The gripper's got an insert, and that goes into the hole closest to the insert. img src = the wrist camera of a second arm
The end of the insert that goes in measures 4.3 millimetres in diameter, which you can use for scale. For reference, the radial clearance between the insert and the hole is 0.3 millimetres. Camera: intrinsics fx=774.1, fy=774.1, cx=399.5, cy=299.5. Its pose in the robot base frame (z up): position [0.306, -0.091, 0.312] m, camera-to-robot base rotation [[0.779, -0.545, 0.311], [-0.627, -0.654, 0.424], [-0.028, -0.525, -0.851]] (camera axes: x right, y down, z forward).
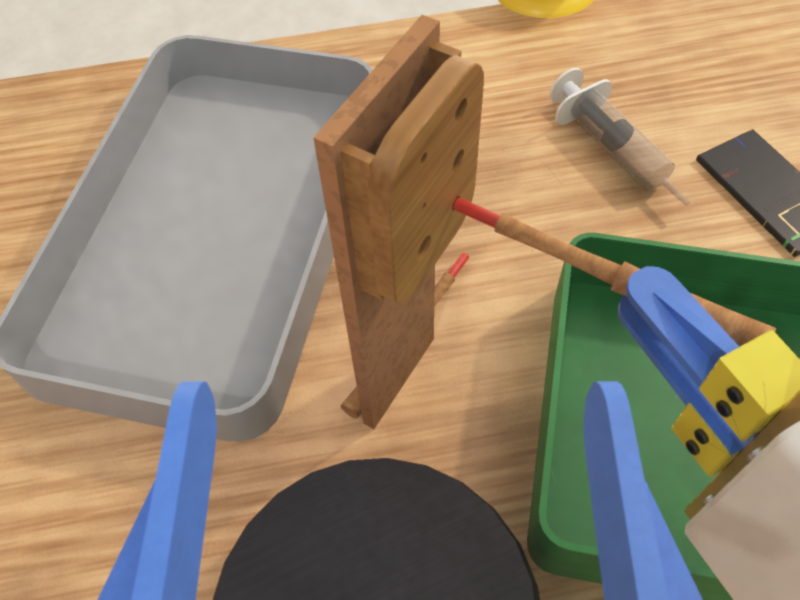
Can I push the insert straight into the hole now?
Yes. It's lined up and straight, so guide it straight in.
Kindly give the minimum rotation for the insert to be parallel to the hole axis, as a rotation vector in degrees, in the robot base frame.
[0, 0, 0]
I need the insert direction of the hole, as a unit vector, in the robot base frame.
[-0.34, 0.94, 0.00]
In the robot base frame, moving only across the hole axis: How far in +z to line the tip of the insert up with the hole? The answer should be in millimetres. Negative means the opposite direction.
0.0
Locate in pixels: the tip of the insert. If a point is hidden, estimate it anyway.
x=456, y=203
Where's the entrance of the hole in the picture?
x=456, y=203
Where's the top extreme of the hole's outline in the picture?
x=459, y=195
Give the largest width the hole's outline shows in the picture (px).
16
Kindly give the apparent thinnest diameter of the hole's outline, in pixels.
4
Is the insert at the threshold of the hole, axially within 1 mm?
yes
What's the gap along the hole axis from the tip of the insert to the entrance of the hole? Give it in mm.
0.2 mm
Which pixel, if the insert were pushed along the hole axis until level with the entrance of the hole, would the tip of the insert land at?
x=456, y=203
